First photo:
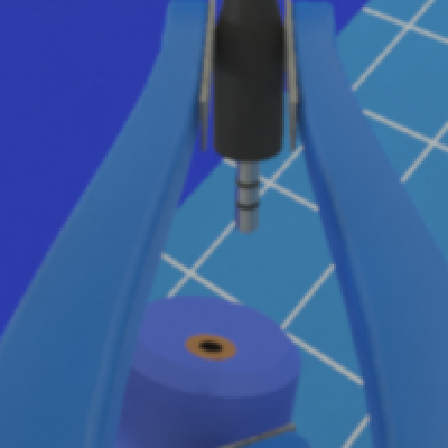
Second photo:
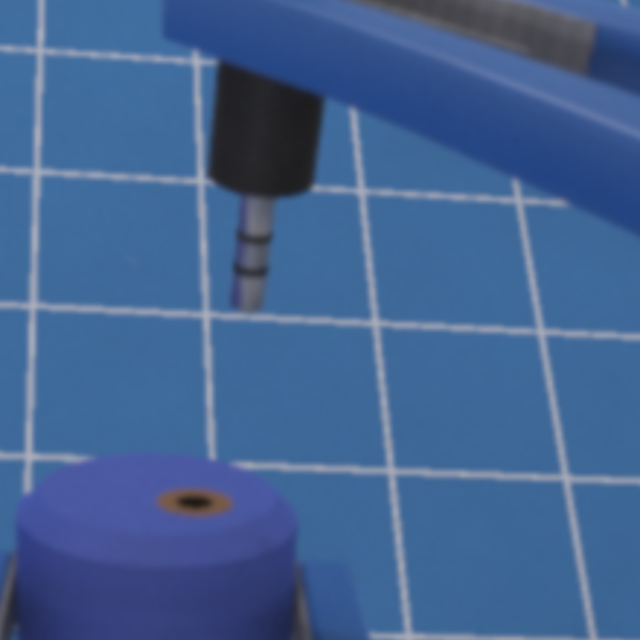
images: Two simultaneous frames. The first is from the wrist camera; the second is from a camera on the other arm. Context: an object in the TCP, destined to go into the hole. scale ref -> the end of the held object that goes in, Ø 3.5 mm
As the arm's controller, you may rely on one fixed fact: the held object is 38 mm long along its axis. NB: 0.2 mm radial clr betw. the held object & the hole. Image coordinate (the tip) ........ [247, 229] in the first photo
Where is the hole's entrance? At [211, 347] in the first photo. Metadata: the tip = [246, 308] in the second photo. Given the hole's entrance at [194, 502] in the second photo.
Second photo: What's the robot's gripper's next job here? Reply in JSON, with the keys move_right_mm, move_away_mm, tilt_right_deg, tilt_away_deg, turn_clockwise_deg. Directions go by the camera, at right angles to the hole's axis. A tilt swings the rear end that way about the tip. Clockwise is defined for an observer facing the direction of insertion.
{"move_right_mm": -4.3, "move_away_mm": 0.7, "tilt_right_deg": -3, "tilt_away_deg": 13, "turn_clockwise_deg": 0}

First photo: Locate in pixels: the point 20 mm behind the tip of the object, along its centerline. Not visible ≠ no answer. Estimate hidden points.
[248, 107]

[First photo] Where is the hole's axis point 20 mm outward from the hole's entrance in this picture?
[231, 223]

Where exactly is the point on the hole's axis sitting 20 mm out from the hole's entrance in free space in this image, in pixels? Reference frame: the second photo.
[202, 314]

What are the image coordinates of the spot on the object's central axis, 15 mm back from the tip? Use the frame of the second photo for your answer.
[261, 166]

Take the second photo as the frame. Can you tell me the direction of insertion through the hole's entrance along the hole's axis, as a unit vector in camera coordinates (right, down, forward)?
[-0.03, 0.95, 0.31]

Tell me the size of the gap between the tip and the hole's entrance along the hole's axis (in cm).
2.10

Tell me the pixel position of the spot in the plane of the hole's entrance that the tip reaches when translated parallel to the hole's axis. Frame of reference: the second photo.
[236, 506]

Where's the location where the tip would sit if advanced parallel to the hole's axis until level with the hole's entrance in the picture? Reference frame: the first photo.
[224, 361]
